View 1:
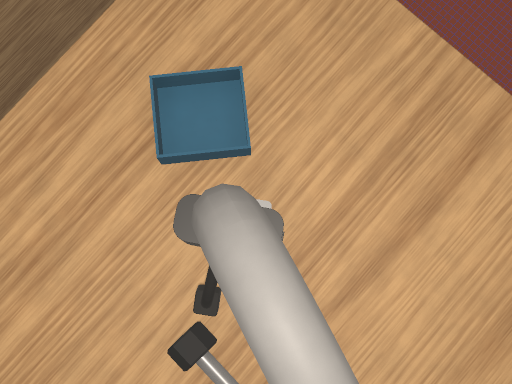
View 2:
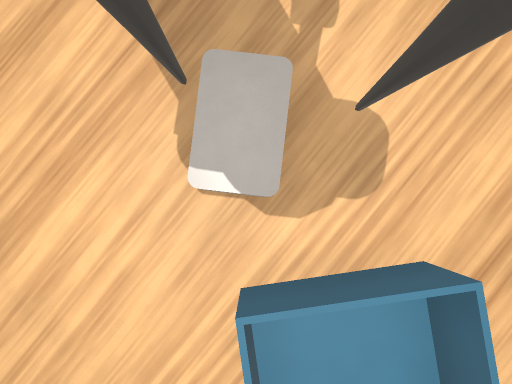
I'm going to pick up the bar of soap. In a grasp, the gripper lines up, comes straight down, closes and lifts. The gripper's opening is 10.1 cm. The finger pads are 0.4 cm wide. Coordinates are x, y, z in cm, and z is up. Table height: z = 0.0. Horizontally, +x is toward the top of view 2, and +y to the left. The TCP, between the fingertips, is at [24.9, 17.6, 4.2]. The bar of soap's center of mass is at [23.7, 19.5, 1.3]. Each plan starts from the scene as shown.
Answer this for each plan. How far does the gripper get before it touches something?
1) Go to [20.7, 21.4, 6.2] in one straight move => All the way
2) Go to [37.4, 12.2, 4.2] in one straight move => All the way
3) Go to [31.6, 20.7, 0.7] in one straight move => All the way
